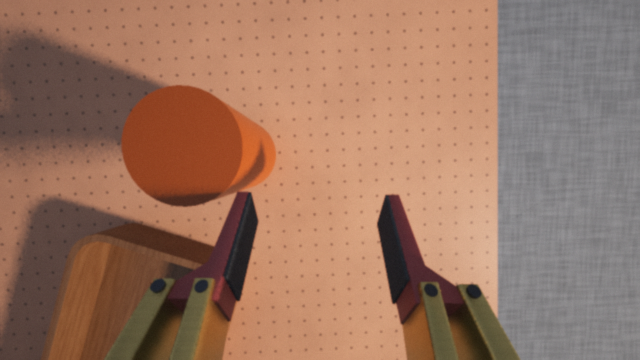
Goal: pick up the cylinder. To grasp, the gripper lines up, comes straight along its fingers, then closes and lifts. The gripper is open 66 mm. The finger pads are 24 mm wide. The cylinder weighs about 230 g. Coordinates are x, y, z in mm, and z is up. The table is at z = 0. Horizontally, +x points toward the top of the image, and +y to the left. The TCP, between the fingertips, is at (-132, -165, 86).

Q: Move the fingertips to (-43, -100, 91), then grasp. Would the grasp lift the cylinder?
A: No

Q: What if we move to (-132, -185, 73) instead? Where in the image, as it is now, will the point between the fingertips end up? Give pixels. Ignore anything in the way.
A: (352, 204)

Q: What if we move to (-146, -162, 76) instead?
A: (312, 228)

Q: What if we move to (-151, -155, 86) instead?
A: (299, 242)

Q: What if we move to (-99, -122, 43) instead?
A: (256, 149)
